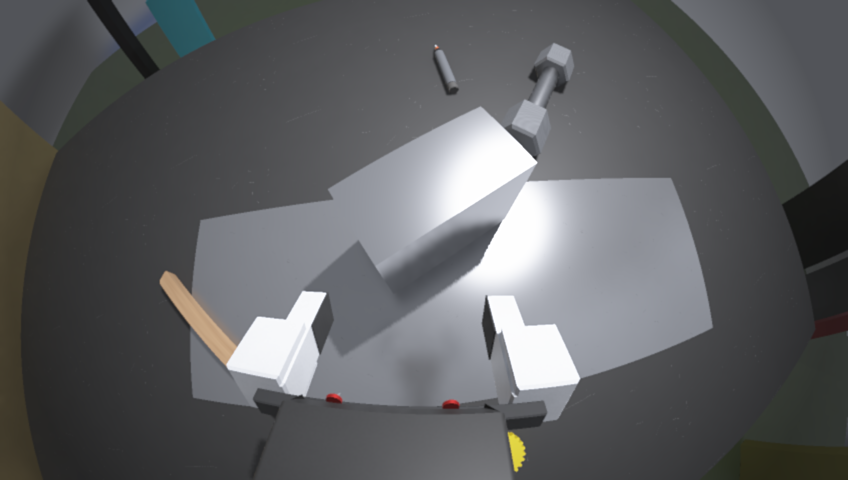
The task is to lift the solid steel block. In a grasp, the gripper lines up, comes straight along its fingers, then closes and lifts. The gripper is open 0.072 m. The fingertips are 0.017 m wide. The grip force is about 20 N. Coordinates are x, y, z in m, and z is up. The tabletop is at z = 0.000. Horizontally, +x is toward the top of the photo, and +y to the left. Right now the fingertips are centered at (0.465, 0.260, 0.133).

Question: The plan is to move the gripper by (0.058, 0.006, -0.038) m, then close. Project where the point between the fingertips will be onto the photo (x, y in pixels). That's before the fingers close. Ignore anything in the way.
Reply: (401, 223)

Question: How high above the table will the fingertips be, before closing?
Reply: 0.095 m

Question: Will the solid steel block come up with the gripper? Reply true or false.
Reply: false

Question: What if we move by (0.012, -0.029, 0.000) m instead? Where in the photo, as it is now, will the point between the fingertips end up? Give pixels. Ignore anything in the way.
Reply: (467, 284)

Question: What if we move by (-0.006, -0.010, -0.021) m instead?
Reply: (428, 324)

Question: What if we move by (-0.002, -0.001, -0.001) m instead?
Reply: (407, 314)

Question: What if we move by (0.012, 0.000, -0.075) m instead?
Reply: (413, 304)

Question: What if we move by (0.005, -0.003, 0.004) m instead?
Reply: (412, 297)

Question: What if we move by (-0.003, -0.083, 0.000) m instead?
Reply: (573, 309)

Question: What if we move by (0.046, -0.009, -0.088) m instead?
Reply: (426, 263)

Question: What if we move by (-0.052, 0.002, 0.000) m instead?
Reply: (400, 419)
